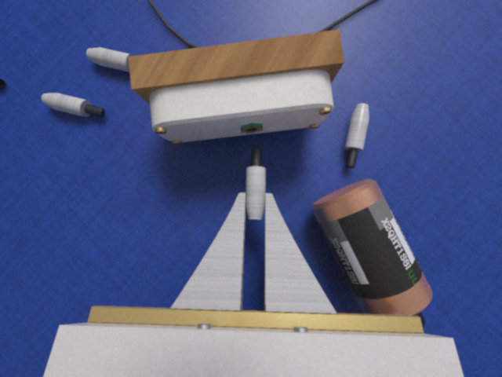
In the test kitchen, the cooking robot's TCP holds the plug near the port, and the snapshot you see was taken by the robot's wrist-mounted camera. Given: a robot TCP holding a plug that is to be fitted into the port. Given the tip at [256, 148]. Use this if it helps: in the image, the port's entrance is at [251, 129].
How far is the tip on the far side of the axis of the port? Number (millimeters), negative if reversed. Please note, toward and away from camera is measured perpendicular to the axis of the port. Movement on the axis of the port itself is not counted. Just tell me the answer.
8
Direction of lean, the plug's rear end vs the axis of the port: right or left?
Left
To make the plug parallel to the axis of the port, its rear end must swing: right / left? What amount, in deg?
Right, 7.2°
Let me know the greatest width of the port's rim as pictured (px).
11 px
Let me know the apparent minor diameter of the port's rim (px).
3 px
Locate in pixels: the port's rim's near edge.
[251, 128]
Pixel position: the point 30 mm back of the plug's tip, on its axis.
[255, 204]
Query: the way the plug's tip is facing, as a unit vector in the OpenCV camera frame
[0.02, -0.98, 0.17]
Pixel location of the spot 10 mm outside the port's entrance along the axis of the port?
[254, 149]
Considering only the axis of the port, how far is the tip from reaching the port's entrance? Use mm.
8 mm
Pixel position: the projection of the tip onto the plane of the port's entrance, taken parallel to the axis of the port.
[254, 133]
